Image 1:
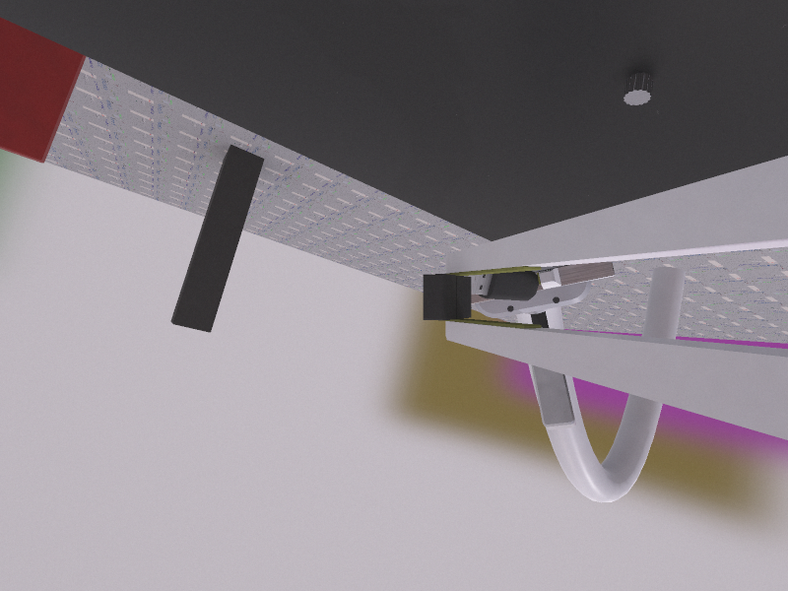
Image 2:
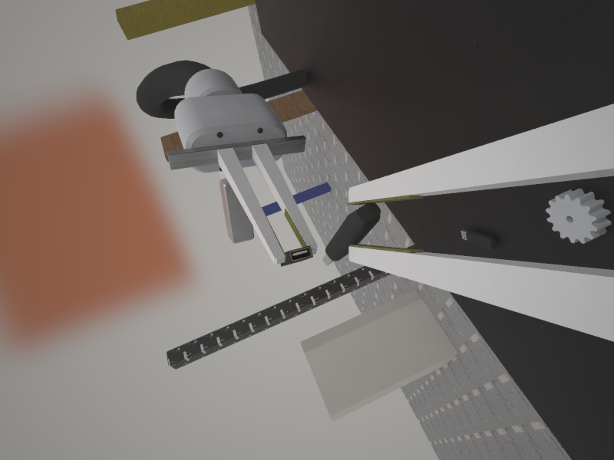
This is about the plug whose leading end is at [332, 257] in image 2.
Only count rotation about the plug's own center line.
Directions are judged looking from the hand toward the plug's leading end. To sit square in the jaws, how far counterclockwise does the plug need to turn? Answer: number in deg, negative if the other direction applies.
-31
